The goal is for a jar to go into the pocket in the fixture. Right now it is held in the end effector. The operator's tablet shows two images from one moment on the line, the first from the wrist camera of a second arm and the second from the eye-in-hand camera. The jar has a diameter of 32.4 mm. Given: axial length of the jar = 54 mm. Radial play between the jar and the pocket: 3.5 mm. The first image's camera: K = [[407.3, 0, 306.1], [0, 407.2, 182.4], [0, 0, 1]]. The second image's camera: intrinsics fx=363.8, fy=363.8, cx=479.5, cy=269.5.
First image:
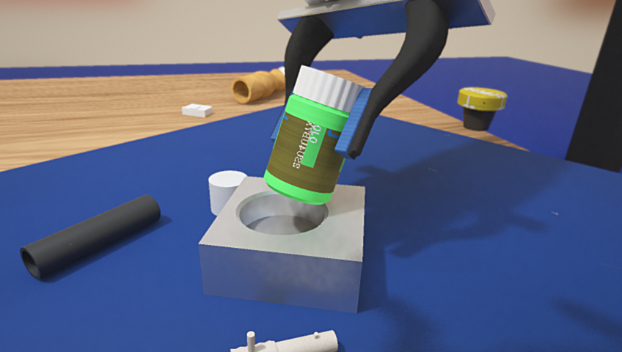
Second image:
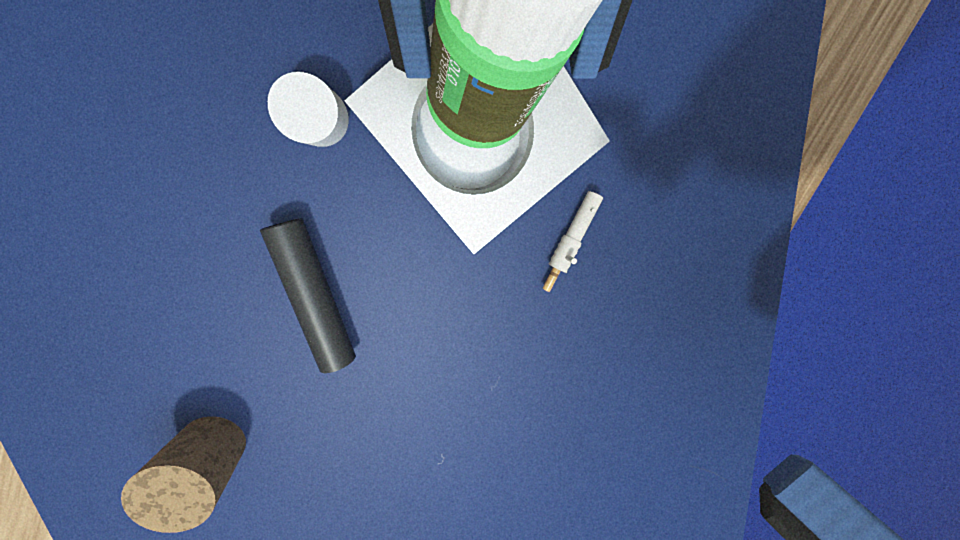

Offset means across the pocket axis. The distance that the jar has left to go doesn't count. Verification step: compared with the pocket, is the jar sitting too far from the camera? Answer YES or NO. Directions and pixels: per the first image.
YES
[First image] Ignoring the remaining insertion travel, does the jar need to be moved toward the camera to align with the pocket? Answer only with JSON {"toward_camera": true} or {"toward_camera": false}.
{"toward_camera": true}
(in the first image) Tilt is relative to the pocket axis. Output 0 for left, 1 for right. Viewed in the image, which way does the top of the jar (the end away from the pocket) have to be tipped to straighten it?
0
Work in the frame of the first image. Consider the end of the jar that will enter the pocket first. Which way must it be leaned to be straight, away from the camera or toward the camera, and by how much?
Away from the camera, 11°
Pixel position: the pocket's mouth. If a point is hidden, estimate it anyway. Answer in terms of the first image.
x=282, y=210
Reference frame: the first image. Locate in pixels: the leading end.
x=296, y=191
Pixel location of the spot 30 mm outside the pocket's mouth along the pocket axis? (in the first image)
x=282, y=148
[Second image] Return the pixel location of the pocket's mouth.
x=474, y=131
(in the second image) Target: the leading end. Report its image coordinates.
x=477, y=101
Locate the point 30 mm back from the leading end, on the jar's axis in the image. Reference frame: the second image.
x=502, y=33
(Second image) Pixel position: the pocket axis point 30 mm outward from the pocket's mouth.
x=490, y=119
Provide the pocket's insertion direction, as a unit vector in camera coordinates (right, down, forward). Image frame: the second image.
[-0.16, -0.26, 0.95]
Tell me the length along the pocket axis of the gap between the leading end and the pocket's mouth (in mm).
6.8 mm
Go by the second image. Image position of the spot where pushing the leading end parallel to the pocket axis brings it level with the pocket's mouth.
x=474, y=105
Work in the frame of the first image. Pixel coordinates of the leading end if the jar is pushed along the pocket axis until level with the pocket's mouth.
x=295, y=204
